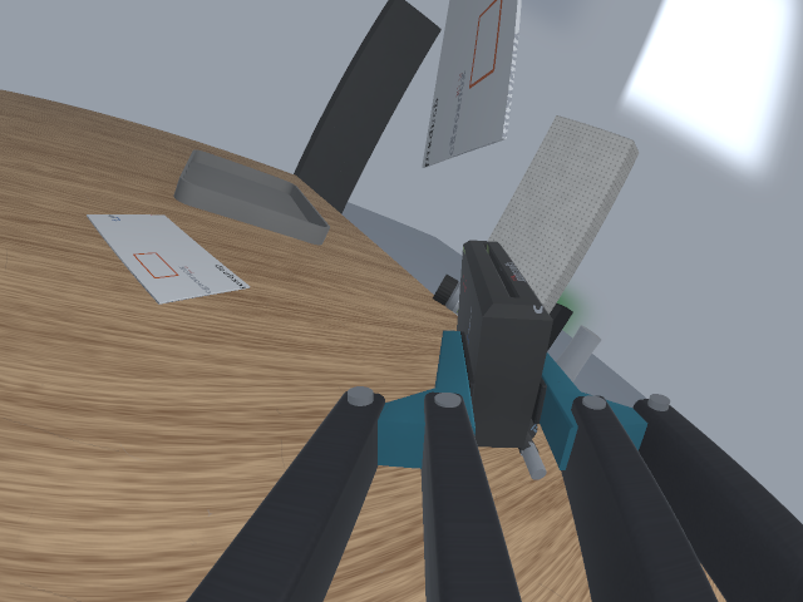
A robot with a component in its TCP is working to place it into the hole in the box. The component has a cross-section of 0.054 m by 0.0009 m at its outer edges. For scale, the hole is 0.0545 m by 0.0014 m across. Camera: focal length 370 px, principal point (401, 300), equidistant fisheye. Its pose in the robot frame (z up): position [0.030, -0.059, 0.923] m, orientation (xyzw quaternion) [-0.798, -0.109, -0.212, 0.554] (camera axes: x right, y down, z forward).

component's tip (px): (452, 157)
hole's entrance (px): (496, 262)
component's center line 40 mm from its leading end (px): (472, 23)
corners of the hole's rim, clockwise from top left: (483, 242), (487, 243), (516, 295), (510, 295)
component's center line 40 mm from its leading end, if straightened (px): (455, 10)
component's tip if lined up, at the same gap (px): (503, 161)
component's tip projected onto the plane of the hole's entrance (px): (447, 264)
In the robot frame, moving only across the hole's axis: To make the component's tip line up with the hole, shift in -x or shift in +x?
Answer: +x
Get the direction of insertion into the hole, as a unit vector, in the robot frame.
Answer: [0.44, 0.00, -0.90]
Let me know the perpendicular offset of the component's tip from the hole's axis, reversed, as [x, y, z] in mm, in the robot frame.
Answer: [12.8, 2.7, 6.3]
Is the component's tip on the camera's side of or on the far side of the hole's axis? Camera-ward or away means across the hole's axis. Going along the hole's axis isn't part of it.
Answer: camera's side
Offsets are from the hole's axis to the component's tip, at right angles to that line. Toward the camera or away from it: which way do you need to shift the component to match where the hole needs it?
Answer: Away
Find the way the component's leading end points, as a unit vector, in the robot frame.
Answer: [0.30, -0.15, -0.94]
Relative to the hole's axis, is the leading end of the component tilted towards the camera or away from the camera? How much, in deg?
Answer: towards, 11 deg
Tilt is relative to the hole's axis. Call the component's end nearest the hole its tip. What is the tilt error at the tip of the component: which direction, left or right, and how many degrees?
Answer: Left, 6°
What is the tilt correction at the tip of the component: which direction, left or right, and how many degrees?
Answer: Right, 6°
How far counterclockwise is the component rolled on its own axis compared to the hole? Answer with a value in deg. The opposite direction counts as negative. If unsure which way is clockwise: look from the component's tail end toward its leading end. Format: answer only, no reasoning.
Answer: 18
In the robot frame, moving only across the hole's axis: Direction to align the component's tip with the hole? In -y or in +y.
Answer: +y
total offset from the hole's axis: 14.6 mm
